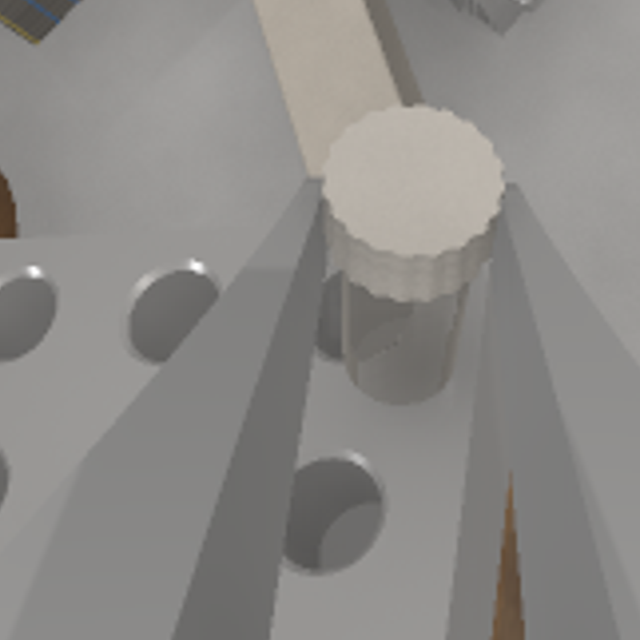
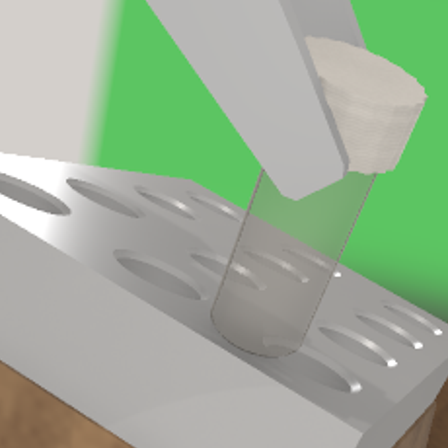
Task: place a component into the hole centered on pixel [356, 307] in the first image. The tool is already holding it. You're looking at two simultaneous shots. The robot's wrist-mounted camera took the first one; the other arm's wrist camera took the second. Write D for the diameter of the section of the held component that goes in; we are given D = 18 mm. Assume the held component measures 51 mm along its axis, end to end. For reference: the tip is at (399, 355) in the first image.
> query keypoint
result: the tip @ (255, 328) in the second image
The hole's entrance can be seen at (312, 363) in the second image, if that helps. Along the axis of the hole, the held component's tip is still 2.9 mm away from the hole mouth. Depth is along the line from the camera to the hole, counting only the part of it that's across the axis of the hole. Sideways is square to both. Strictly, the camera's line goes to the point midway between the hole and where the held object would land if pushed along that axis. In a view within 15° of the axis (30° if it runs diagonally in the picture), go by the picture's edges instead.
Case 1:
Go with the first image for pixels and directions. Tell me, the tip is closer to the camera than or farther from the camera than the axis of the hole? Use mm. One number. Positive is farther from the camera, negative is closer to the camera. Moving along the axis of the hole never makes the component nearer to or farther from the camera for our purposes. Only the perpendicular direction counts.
-14.6

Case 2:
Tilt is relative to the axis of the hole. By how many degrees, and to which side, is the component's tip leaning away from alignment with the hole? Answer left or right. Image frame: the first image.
16 degrees, left

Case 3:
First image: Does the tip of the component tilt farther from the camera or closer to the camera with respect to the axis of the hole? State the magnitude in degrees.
12 deg farther

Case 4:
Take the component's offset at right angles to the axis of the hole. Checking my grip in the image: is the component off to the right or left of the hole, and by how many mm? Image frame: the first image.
Right, 1.1 mm

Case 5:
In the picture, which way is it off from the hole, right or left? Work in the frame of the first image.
right
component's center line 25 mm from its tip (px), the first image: (405, 280)
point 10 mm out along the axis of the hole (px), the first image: (335, 278)
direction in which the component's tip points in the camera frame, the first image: [-0.04, 0.54, 0.84]
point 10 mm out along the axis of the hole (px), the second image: (336, 318)
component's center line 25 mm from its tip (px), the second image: (301, 214)
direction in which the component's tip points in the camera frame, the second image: [-0.32, 0.75, 0.58]
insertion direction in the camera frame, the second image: [-0.44, 0.86, 0.27]
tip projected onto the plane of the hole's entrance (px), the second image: (248, 342)
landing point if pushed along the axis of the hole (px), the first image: (405, 363)
